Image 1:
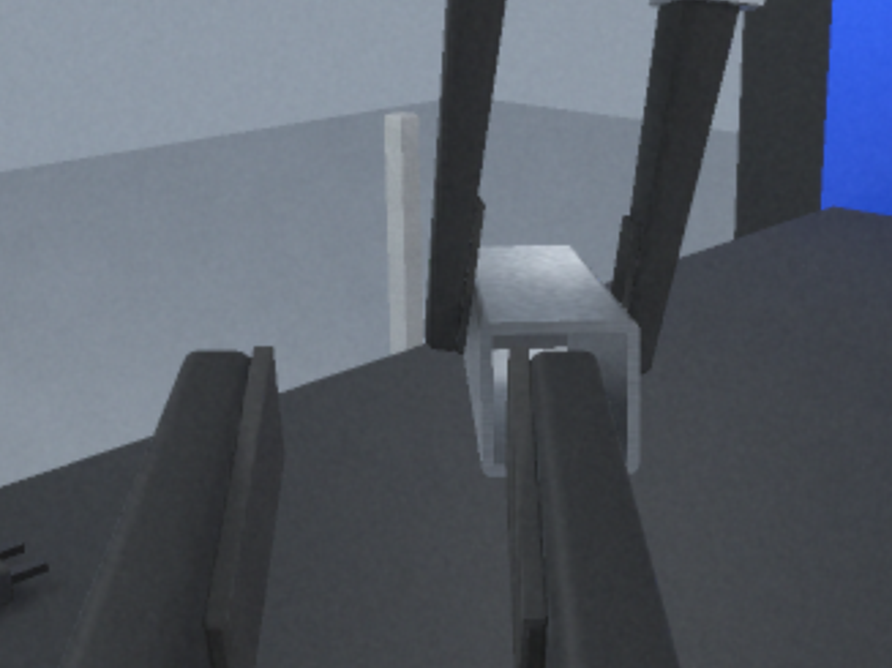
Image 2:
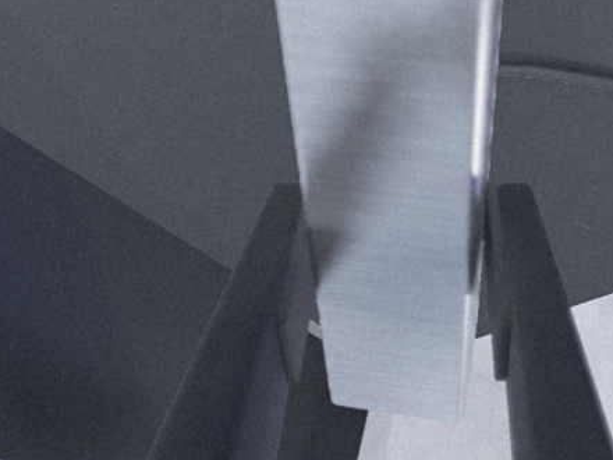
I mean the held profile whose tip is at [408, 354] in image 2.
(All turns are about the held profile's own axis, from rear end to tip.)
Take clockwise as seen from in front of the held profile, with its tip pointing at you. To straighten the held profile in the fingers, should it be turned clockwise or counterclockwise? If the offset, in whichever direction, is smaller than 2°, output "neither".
Clockwise
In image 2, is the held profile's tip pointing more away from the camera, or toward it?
Away
